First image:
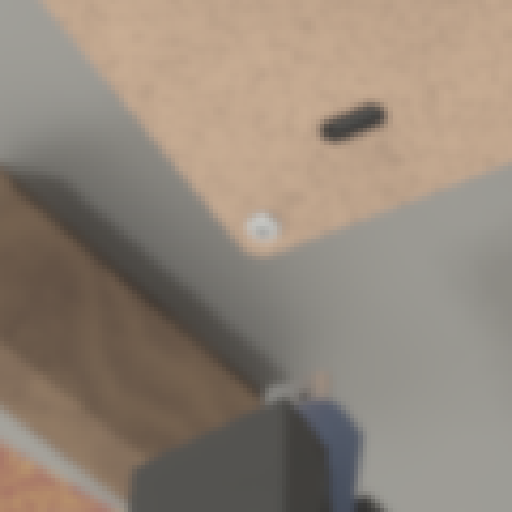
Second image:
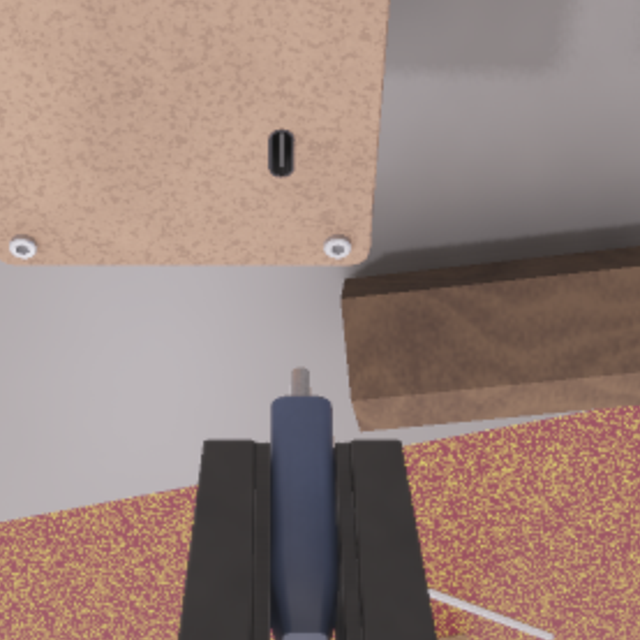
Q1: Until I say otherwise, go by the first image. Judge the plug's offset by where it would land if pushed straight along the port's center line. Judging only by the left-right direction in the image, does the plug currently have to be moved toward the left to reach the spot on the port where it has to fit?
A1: No
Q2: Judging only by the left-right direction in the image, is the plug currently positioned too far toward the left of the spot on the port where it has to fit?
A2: Yes
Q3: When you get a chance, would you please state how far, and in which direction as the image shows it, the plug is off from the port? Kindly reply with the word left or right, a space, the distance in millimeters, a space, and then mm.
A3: left 1.1 mm
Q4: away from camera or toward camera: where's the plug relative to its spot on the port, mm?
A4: away from camera, 3.8 mm
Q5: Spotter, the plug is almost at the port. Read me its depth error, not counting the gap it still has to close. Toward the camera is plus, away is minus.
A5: -3.8 mm
